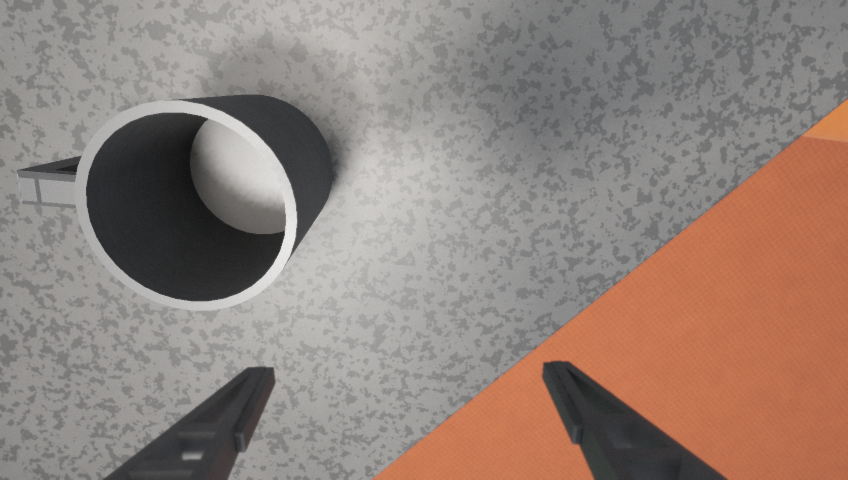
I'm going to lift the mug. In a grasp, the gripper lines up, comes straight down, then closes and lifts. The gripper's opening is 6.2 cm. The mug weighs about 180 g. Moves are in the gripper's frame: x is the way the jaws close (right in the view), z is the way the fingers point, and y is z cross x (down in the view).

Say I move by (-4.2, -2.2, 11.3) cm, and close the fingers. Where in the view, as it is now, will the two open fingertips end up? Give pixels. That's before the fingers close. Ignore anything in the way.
(238, 184) and (381, 183)

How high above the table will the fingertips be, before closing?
3.0 cm

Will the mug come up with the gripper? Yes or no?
Yes
